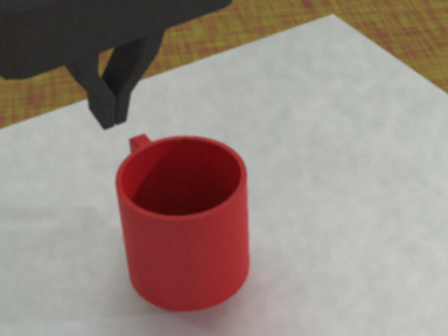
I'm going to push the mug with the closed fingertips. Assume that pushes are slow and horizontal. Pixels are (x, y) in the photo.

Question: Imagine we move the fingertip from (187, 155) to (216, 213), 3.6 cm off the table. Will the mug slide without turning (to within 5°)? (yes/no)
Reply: no
